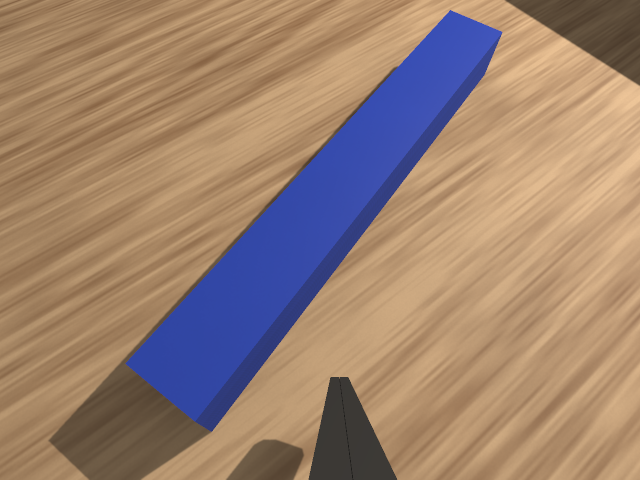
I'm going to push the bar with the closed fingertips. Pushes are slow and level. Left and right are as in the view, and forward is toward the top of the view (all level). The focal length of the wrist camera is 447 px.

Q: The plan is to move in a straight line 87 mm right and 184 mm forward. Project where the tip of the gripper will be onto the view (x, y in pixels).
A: (491, 42)

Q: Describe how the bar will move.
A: It slides along with almost no turn.

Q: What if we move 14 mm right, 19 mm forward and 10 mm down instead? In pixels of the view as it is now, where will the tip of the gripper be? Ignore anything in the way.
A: (372, 348)

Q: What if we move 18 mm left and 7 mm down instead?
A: (286, 399)
